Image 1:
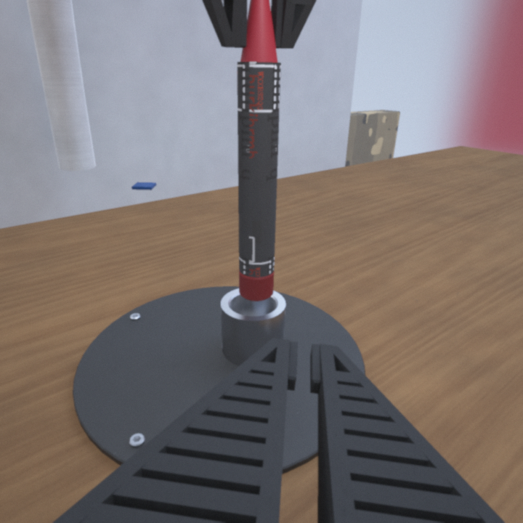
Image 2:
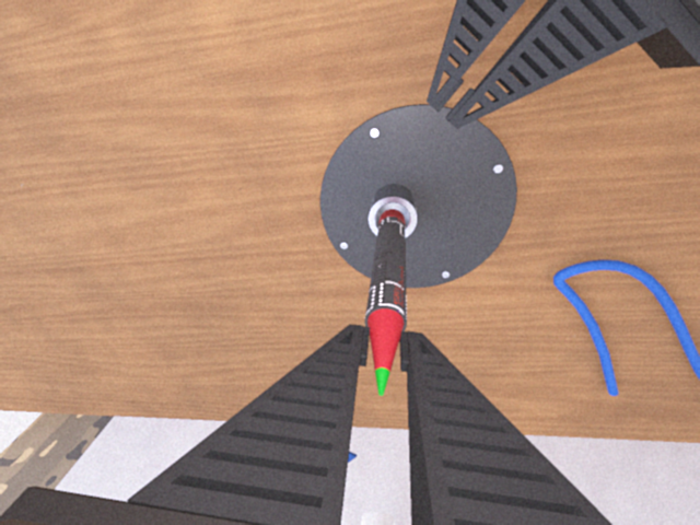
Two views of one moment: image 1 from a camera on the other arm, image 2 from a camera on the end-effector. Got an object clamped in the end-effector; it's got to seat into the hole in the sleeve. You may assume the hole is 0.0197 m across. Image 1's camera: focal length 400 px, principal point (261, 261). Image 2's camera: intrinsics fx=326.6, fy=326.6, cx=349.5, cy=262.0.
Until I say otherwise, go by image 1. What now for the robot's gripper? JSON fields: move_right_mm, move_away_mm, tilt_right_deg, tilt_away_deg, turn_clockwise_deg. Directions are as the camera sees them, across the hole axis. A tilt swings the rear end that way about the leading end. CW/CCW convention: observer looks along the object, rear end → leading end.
{"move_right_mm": -1.2, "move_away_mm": 1.7, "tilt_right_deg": 0, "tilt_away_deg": 0, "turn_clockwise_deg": 0}
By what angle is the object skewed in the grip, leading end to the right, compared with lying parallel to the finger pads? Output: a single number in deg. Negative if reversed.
-1
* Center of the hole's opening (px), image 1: (253, 302)
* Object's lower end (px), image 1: (256, 293)
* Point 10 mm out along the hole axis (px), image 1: (253, 281)
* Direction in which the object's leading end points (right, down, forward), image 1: [-0.02, 0.90, 0.43]
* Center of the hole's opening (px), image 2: (392, 219)
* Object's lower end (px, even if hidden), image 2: (392, 220)
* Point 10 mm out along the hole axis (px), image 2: (392, 227)
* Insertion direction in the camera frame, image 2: [0.14, -0.51, 0.85]
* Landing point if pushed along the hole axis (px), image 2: (392, 216)
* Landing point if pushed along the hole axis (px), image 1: (256, 304)
